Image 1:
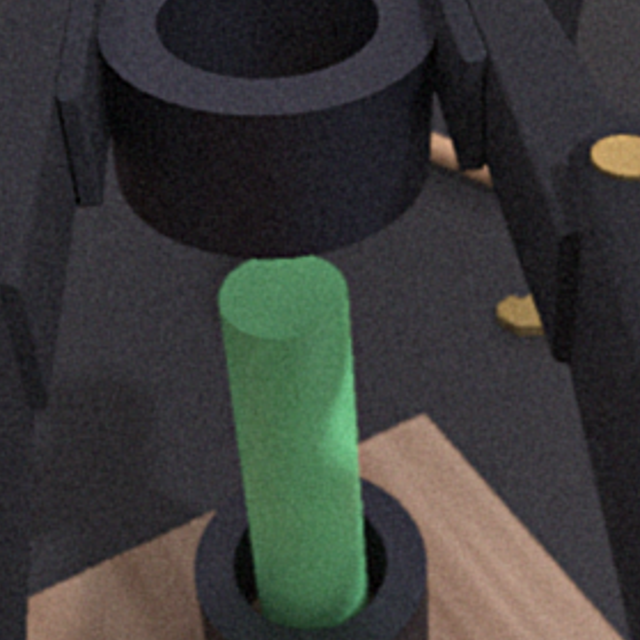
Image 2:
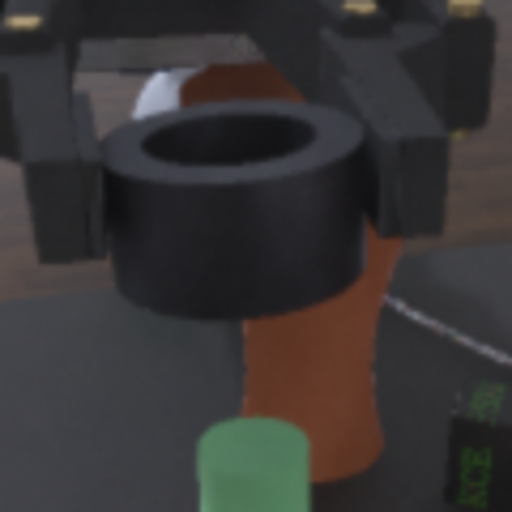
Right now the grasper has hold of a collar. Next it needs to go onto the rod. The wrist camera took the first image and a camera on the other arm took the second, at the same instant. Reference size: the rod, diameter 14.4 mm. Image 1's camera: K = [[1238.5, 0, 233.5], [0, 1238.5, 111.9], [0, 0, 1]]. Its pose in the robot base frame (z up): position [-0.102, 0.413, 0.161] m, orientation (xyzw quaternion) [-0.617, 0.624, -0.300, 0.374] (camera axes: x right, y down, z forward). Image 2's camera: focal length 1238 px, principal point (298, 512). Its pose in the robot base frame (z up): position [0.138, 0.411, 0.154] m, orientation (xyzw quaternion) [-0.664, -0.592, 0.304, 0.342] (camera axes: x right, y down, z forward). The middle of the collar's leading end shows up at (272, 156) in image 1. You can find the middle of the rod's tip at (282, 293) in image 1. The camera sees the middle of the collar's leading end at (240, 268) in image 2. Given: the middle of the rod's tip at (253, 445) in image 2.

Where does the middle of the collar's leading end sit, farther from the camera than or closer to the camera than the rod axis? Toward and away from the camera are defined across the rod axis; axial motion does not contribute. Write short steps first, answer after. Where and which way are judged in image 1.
Image 1: leading end at (272, 156), rod at (282, 293)
Image 2: leading end at (240, 268), rod at (253, 445)
Let g be the gap along the axis, d the offset away from image 1's camera, and s the offset to the right in image 1
s ≈ 0.3 mm
In image 1 it looks 13.4 mm out along the axis: 0.75 g + 0.66 d = 13.4
In image 2 it looks 21.7 mm out along the axis: 0.84 g - 0.53 d - 0.08 s = 21.7
Solving: g = 22.5 mm, d = -5.3 mm
Final answer: closer
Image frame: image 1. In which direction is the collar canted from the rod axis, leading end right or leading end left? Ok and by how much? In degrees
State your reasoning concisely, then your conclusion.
Leading end at (272, 156)
10 mm back along its center line: (268, 71)
If it were straight, that would be at (263, 69)
The difference has a component of 5.2 px right
At about 10.64 px/mm, that's 5.2 / 10.64 = 0.5 mm
Its tail end leans asin(0.5 / 10) = 3° that way, so its leading end points left
Final answer: left, 3°
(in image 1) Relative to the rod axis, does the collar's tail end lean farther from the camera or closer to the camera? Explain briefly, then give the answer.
Leading end at (272, 156)
10 mm back along its center line: (268, 71)
If it were straight, that would be at (263, 69)
The difference has a component of 2.2 px closer to the camera
At about 5.47 px/mm, that's 2.2 / 5.47 = 0.4 mm
Its tail end leans asin(0.4 / 10) = 2° that way, so its leading end points farther from the camera
Final answer: closer
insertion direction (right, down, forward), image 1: [0.10, 0.84, 0.54]
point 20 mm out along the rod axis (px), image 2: (250, 305)
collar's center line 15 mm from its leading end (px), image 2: (230, 146)
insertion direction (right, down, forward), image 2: [0.00, 0.81, 0.58]
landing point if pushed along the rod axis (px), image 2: (245, 425)
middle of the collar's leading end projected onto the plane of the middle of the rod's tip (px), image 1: (288, 325)
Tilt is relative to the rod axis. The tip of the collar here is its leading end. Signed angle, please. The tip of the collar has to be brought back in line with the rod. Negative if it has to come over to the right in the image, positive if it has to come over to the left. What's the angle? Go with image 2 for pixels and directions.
3°
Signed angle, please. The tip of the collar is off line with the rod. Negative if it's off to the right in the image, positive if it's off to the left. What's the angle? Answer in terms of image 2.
-3°
